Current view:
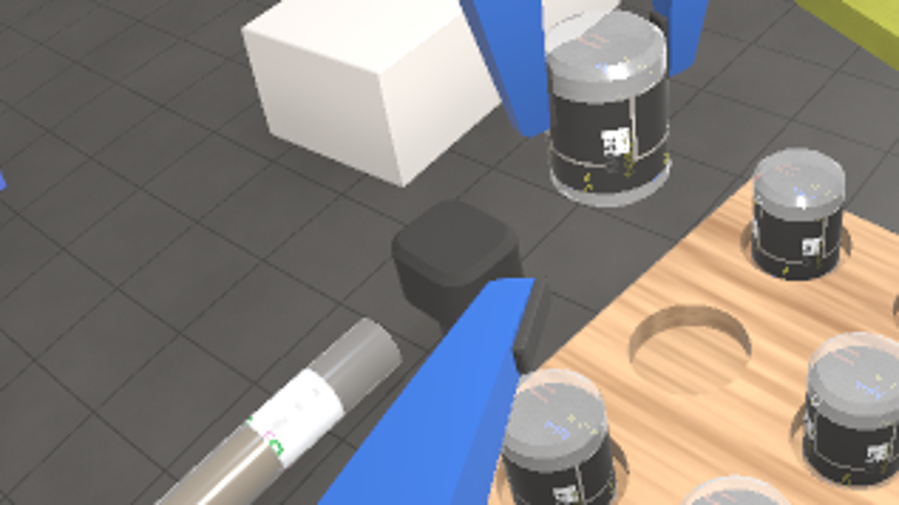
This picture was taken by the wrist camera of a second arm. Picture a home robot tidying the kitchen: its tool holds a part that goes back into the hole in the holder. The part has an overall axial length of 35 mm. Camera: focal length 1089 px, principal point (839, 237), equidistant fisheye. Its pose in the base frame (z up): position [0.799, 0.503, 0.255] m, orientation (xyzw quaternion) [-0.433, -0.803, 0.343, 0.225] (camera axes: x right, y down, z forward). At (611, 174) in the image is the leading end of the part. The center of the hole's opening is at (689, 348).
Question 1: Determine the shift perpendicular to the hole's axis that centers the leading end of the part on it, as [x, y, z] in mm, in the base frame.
[-17.7, 6.0, 0.0]

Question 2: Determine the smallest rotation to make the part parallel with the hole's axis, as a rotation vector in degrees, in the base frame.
[0, 0, 0]

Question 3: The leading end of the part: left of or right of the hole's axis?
left

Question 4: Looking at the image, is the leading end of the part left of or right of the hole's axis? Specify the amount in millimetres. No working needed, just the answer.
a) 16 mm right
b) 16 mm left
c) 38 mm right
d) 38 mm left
b

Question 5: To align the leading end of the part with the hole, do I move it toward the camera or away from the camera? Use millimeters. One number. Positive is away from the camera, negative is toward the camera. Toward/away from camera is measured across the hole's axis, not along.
9

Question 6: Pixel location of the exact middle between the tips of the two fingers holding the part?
(606, 98)

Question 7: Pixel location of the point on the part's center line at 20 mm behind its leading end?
(604, 100)

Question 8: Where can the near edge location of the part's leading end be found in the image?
(611, 207)

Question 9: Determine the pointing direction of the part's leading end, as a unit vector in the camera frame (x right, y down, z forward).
[-0.06, 0.75, 0.66]

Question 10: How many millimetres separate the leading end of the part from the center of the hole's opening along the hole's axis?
69 mm

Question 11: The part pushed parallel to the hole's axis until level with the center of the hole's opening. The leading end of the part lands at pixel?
(631, 378)
